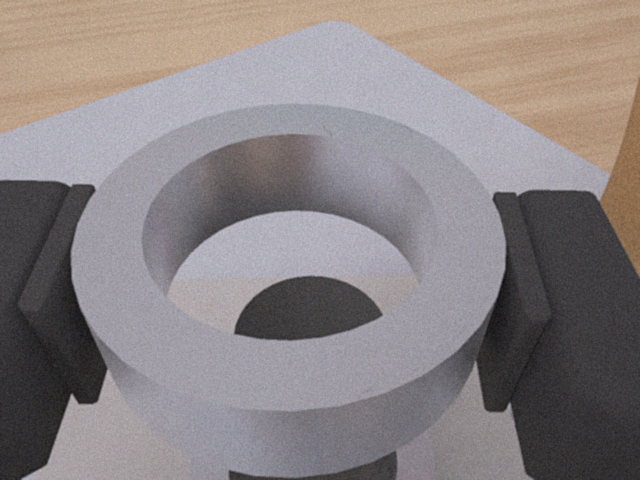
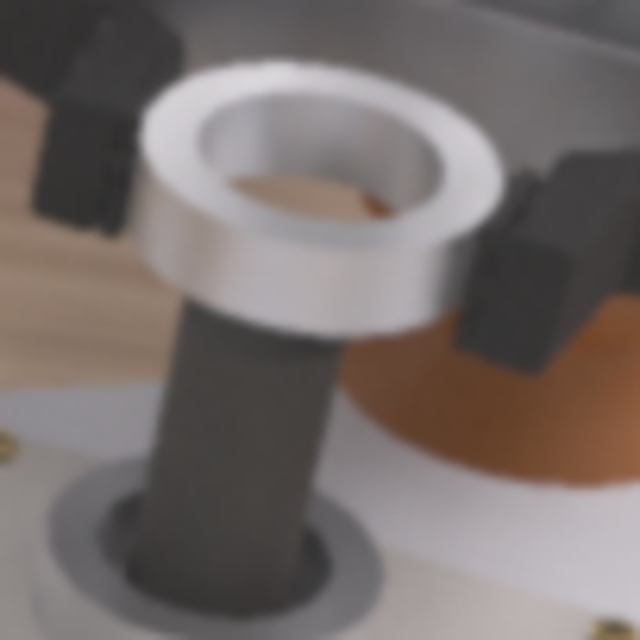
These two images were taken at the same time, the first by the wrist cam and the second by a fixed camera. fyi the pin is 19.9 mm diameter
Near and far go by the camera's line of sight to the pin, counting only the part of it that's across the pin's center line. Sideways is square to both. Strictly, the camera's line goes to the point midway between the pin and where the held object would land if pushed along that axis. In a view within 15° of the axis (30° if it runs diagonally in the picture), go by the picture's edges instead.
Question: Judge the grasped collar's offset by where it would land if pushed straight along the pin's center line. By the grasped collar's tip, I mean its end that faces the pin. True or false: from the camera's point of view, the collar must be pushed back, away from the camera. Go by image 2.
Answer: False
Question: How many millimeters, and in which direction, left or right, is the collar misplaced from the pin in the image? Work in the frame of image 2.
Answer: 2.2 mm, right
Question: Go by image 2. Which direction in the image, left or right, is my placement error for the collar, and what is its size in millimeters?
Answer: Right, 2.2 mm
